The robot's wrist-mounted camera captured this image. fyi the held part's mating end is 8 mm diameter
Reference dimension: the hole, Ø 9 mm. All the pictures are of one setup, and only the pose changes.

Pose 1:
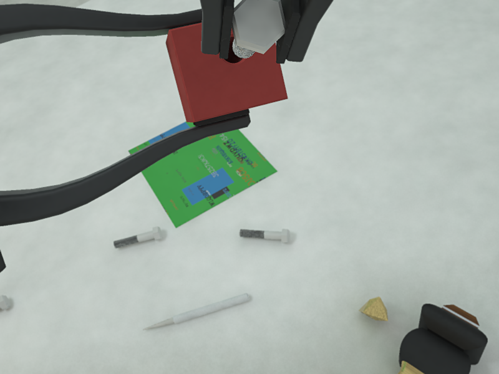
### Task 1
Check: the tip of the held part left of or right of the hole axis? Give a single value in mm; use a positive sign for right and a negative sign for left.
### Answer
+2

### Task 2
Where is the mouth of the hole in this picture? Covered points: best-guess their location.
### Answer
[233, 49]

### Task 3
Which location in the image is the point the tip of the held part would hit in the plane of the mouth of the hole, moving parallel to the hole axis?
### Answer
[239, 50]

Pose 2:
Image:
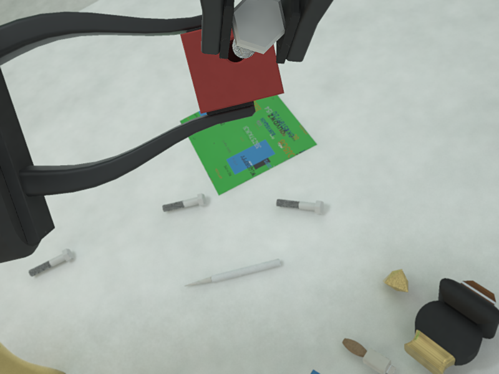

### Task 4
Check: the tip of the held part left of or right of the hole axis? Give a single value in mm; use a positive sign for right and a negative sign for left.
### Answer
+1

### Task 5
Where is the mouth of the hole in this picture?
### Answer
[235, 50]

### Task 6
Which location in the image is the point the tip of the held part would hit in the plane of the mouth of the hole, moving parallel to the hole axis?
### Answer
[238, 52]

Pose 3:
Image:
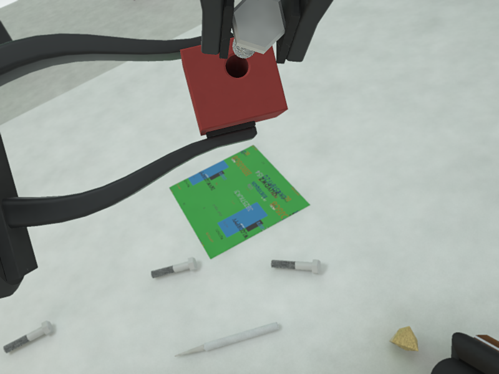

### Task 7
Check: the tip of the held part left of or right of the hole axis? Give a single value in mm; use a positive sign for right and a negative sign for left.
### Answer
0

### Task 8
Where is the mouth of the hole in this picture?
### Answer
[237, 65]

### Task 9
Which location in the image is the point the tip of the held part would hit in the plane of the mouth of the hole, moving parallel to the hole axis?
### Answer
[237, 65]

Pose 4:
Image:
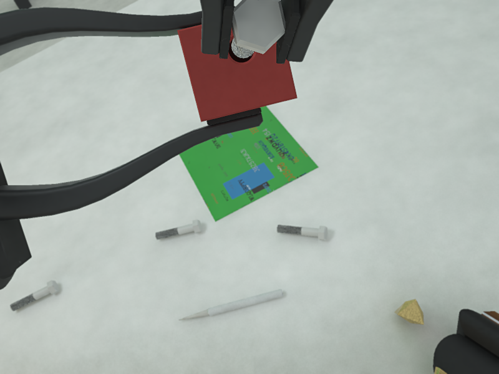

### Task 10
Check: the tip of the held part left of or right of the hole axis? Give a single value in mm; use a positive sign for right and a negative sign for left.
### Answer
0

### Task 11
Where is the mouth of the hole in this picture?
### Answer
[241, 49]

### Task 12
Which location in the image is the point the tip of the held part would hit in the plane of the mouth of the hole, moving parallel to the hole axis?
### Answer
[241, 49]

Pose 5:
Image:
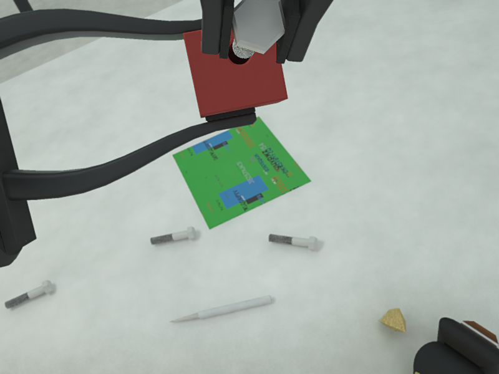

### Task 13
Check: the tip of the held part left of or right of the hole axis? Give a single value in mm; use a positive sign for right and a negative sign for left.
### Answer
0

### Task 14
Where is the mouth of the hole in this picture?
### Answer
[239, 52]

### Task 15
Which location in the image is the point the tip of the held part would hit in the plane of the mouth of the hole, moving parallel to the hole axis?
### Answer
[238, 59]

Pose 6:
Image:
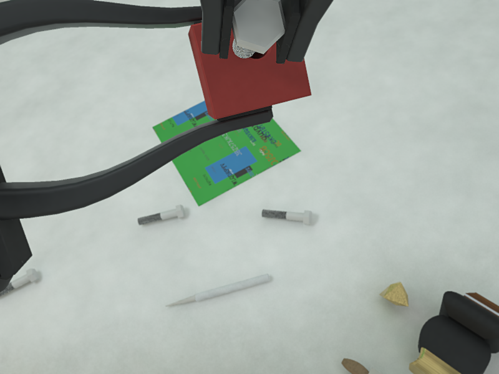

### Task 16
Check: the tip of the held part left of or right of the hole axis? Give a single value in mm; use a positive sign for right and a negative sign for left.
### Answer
-5

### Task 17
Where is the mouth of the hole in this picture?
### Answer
[256, 45]

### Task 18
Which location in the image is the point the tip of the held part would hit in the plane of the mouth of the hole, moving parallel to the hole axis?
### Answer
[242, 47]

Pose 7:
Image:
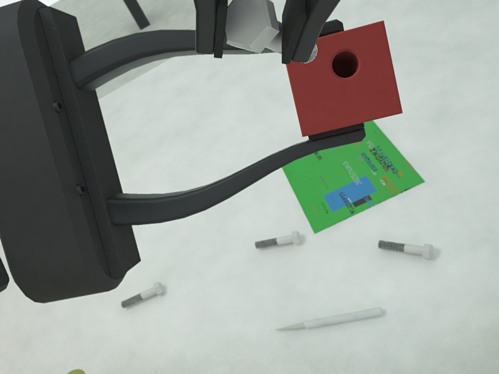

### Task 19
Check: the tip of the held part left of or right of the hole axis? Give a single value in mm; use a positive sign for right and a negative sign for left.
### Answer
-13

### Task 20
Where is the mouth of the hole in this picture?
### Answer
[345, 64]

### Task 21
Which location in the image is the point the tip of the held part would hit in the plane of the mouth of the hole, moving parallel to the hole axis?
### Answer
[306, 55]

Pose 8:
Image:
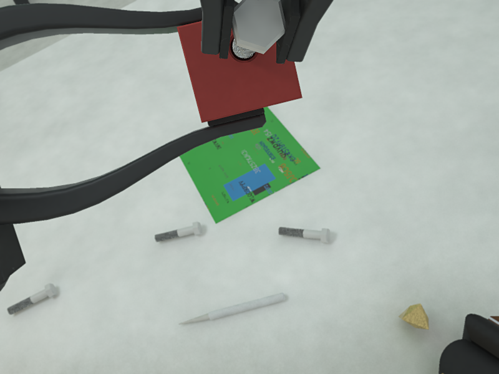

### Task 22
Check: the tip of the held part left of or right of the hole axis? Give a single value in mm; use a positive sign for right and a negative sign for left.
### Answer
0

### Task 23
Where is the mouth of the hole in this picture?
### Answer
[243, 46]

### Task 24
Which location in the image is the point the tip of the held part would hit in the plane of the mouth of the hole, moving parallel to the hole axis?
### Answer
[243, 46]
